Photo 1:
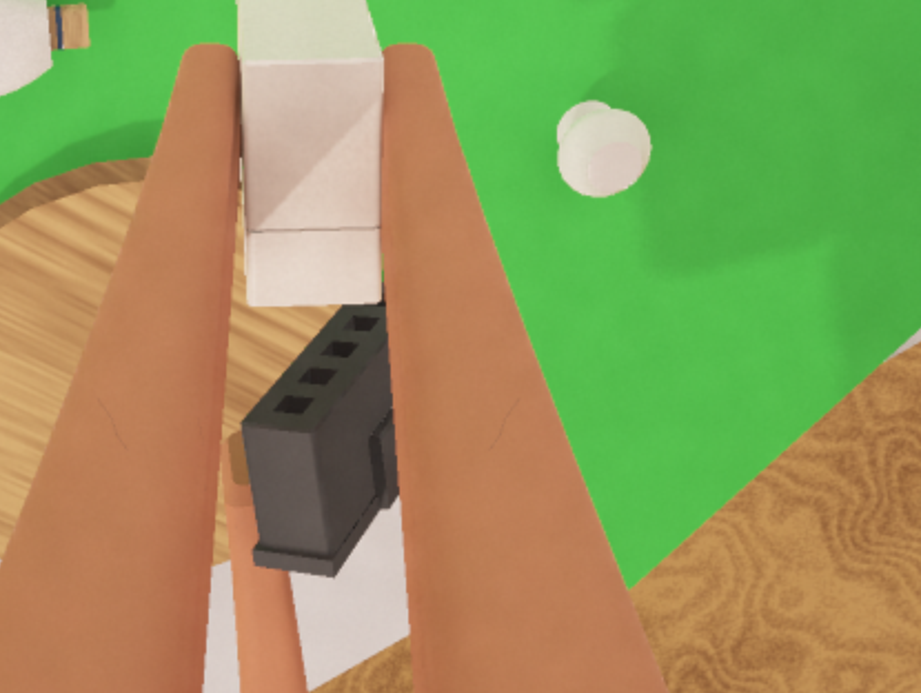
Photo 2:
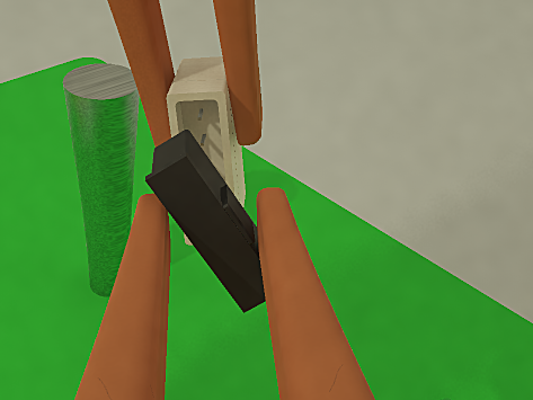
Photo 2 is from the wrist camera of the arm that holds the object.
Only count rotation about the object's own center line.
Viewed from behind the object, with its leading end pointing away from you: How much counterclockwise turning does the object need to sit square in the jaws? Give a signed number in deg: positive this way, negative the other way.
-30
